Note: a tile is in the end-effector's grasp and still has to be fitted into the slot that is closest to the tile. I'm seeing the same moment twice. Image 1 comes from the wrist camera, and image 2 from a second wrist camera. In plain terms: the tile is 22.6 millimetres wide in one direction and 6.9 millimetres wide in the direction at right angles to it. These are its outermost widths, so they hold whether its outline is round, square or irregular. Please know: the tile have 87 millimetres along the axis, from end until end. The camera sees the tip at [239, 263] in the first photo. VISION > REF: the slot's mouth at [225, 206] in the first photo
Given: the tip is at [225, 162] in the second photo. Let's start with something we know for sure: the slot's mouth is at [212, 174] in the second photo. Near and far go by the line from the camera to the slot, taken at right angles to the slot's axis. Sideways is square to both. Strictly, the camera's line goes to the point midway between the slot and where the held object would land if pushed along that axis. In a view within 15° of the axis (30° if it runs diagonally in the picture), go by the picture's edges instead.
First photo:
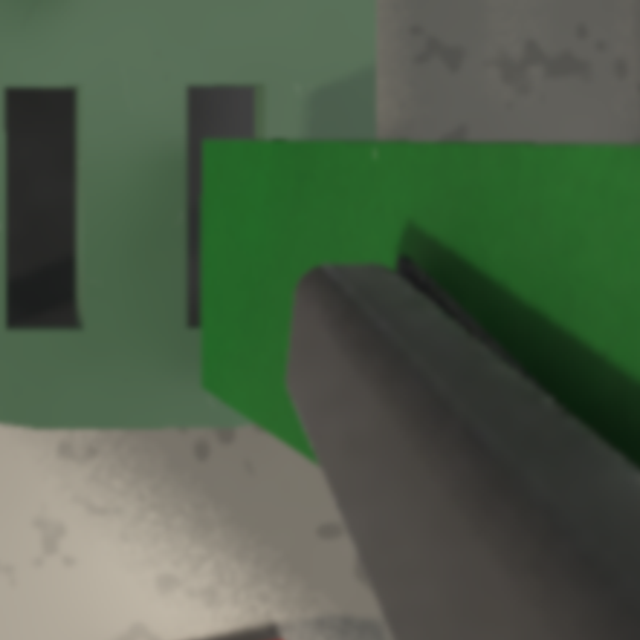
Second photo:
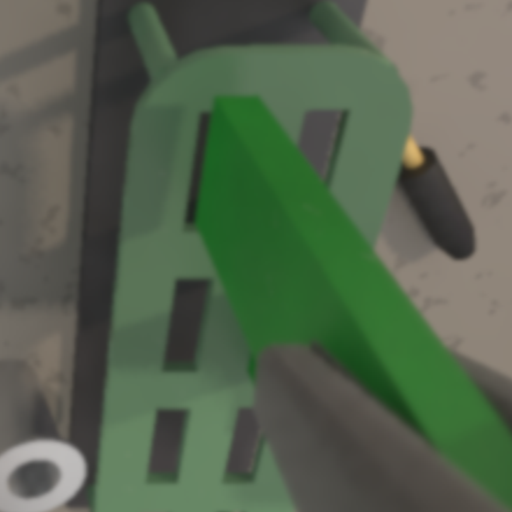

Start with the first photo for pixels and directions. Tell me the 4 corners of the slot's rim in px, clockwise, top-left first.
[186, 84], [264, 83], [264, 328], [187, 328]
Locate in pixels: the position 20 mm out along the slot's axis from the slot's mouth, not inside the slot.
[289, 209]
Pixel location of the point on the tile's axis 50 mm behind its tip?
[442, 327]
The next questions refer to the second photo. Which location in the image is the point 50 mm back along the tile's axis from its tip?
[330, 349]
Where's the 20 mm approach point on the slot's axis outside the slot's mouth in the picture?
[239, 236]
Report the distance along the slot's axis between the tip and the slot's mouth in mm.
5.5 mm
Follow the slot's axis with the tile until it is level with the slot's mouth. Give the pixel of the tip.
[217, 147]
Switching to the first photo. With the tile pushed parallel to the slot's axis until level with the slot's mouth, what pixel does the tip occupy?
[223, 261]
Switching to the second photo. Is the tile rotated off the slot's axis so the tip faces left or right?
left
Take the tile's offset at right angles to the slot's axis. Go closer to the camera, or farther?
Farther.
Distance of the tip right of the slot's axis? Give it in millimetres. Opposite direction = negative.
2.7
